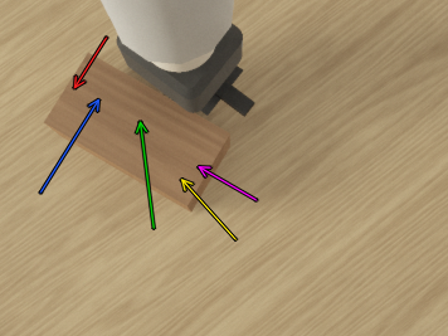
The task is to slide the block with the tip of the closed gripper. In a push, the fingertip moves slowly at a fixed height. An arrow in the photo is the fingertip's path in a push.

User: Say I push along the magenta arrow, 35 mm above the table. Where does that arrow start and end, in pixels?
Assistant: From (256, 200) to (199, 167)

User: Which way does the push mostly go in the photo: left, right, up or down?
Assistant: left

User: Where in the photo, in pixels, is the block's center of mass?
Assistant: (141, 135)

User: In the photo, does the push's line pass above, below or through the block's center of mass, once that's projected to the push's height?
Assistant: Through it

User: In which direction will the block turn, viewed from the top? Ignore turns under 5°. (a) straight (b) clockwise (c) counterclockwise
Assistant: a
